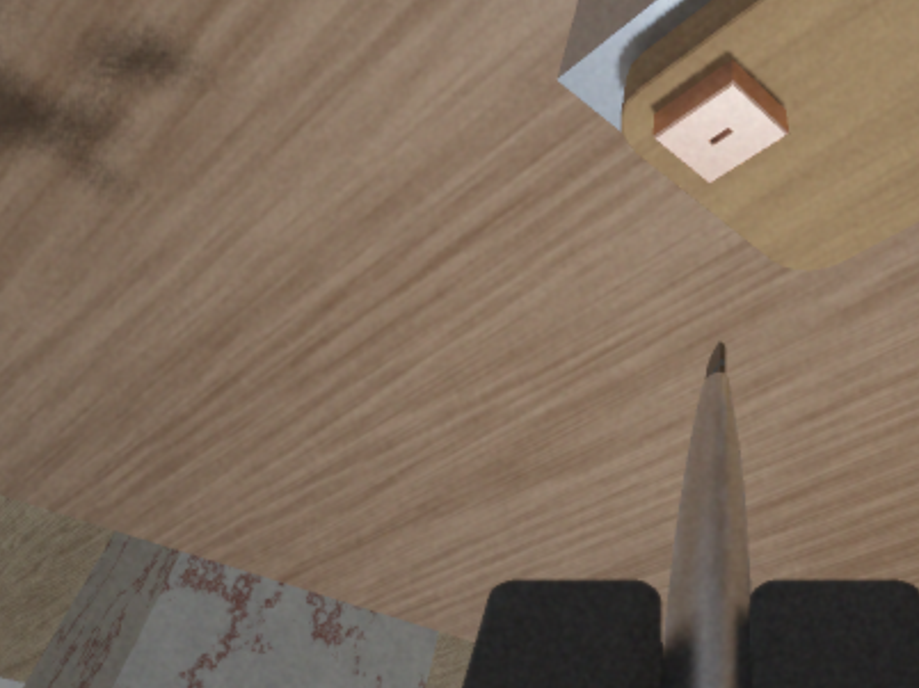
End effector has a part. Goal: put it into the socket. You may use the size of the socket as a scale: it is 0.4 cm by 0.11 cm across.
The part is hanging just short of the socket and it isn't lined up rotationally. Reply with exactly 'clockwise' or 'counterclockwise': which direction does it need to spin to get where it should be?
clockwise
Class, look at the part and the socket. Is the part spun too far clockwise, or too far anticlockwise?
anticlockwise
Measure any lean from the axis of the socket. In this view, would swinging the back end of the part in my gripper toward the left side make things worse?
Yes
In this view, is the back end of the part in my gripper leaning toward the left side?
Yes
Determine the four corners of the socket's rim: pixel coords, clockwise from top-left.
[708, 141], [728, 128], [733, 132], [713, 145]
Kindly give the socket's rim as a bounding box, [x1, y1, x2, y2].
[708, 128, 733, 145]
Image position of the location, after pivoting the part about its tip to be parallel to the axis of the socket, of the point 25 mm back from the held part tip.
[720, 650]
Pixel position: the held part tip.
[716, 349]
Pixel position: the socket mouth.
[720, 136]
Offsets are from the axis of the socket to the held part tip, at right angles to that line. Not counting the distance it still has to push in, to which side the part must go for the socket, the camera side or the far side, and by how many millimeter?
To the far side, 8.8 mm.
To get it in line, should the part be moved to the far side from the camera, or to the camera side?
To the far side from the camera, 8.8 mm.
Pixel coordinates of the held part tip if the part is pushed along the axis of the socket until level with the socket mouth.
[712, 91]
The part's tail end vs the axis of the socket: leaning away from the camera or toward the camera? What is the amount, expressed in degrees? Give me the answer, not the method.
Toward, 15.1 deg
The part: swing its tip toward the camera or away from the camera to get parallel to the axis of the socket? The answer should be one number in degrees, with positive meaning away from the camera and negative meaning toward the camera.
-15.1
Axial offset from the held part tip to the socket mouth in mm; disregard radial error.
42.6 mm
